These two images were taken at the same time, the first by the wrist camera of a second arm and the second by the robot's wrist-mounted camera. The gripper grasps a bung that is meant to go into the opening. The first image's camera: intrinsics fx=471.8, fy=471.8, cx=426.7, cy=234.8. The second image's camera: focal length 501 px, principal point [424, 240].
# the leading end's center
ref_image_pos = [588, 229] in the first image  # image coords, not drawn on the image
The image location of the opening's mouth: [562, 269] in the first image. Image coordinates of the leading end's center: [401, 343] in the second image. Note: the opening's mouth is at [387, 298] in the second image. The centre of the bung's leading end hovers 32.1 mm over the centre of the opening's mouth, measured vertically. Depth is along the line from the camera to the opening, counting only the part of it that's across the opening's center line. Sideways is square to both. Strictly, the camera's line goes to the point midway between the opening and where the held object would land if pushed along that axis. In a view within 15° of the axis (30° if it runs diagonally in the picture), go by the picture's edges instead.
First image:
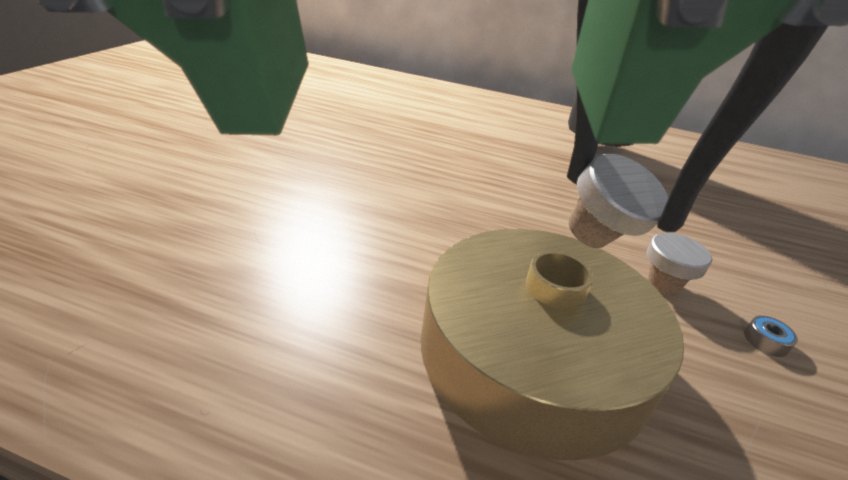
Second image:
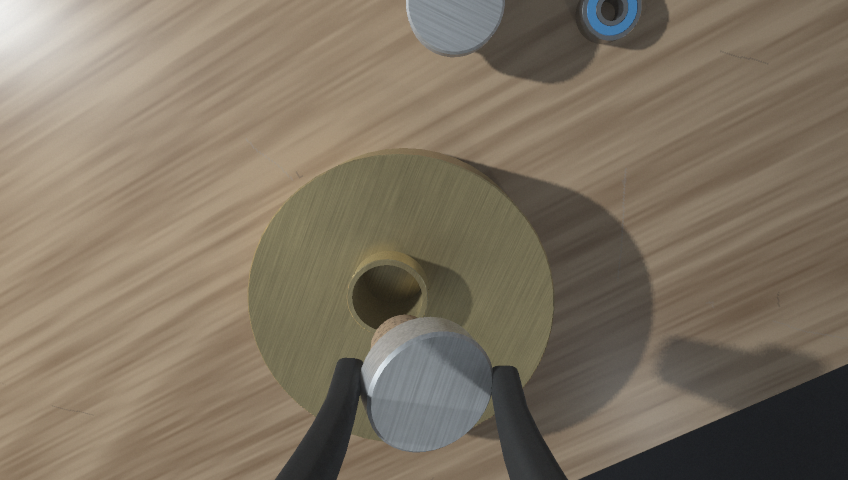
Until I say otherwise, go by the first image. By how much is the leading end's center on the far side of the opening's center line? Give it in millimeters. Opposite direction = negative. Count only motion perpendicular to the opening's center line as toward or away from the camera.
-6.8
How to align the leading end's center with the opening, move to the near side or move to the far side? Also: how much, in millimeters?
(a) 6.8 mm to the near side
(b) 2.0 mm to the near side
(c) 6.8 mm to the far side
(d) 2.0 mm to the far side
c
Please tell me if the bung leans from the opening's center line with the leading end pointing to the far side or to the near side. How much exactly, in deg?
far side, 10°
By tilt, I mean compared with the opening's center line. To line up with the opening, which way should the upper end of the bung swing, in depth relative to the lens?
Away from the lens
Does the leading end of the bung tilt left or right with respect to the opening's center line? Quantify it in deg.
left, 18°
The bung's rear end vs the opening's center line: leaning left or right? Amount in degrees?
right, 18°
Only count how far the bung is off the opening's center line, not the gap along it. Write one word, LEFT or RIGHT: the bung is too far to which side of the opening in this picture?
RIGHT
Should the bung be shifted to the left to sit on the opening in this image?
Yes
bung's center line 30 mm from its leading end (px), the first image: [627, 188]
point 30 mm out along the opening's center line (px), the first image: [578, 223]
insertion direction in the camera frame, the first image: [-0.10, 0.81, 0.57]
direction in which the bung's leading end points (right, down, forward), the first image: [-0.30, 0.59, 0.75]
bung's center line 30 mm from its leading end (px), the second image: [430, 390]
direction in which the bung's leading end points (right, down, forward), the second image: [-0.32, -0.26, 0.91]
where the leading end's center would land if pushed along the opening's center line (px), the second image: [406, 308]
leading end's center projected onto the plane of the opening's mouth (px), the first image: [570, 280]
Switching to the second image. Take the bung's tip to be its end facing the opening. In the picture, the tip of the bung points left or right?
left
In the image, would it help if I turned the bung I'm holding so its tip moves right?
Yes
